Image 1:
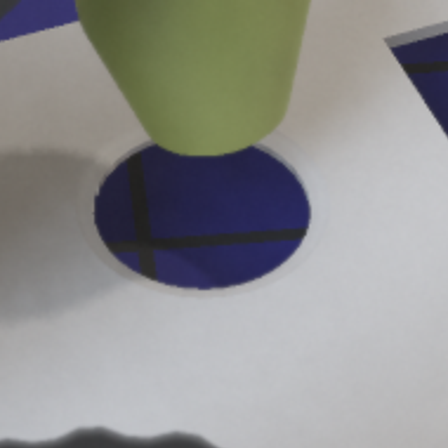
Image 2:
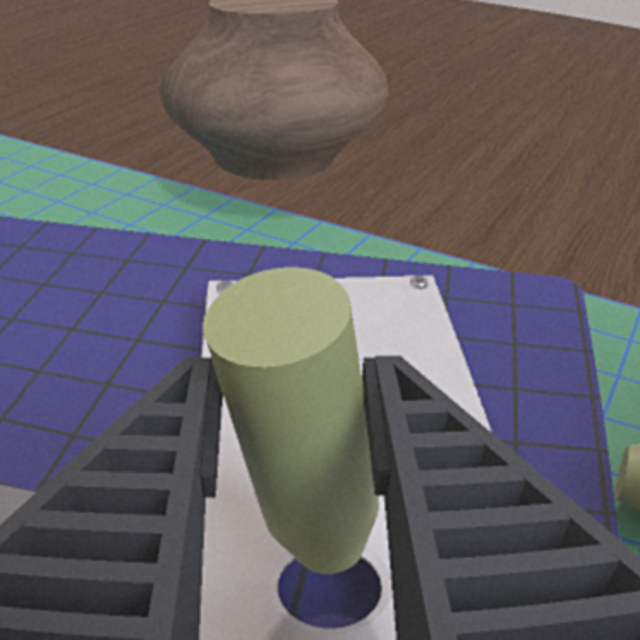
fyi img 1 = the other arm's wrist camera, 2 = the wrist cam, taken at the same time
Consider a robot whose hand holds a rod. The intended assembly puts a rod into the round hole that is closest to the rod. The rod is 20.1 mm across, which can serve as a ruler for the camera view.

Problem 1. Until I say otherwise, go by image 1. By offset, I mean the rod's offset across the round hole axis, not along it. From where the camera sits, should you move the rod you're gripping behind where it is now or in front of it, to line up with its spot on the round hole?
In front
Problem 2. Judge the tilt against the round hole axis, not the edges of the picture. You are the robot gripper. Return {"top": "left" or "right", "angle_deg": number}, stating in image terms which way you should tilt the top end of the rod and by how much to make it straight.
{"top": "right", "angle_deg": 10}
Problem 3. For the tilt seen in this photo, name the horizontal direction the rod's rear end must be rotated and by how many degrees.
Right, 10°
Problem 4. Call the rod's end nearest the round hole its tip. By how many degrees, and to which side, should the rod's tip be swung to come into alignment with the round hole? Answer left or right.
10 degrees, left
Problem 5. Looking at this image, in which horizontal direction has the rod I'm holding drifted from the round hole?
To the right.
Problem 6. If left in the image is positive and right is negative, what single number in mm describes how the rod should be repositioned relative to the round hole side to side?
+0.9 mm
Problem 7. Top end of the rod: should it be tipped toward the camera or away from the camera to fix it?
toward
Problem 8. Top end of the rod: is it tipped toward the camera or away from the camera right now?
away
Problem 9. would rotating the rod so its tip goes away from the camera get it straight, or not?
yes
